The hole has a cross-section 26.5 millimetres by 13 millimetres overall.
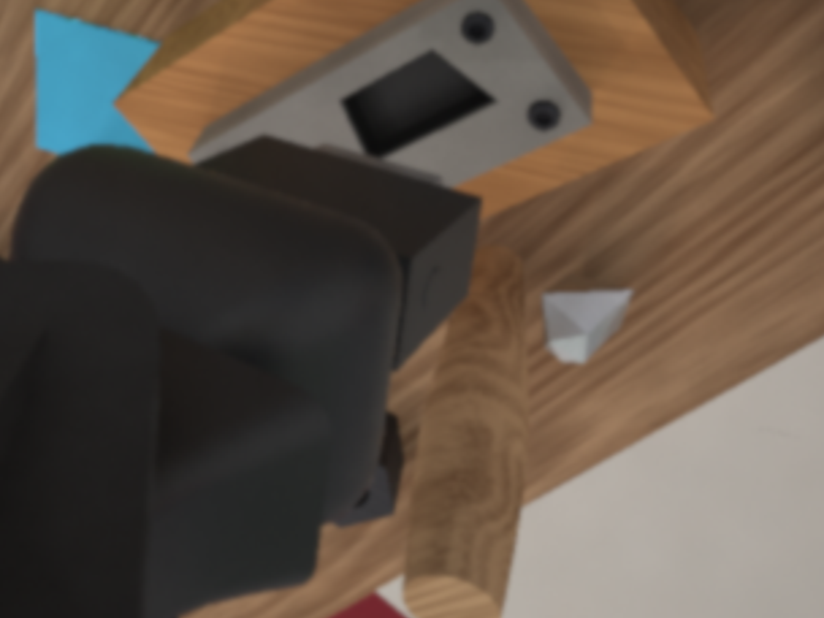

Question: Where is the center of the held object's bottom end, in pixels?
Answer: (379, 198)
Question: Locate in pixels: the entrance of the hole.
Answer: (408, 105)
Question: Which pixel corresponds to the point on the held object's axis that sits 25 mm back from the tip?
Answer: (294, 254)
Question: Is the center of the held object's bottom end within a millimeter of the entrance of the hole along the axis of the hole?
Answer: no
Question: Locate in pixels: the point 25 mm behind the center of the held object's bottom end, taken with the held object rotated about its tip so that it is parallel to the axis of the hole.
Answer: (340, 321)
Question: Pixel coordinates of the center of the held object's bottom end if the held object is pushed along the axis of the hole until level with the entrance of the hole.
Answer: (408, 105)
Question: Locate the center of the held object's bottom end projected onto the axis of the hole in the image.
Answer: (378, 197)
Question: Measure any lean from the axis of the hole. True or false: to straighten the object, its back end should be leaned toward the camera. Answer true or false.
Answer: false
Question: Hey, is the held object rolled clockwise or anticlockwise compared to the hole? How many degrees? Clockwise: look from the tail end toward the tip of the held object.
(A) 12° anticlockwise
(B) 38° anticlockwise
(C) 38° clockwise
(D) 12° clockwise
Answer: C
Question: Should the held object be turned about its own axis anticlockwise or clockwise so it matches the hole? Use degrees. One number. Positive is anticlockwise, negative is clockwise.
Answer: 38
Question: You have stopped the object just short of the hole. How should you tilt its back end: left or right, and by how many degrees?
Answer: Right, 19°
